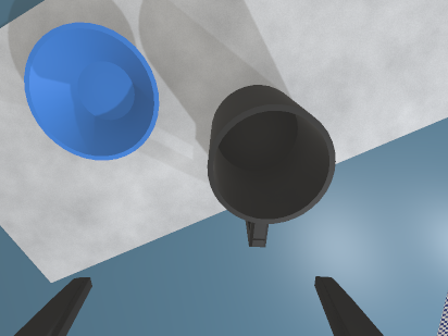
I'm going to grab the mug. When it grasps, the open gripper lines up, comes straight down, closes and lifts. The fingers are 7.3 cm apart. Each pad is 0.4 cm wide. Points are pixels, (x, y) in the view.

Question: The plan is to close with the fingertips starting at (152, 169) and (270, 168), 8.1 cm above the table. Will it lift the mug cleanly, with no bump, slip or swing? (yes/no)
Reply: yes
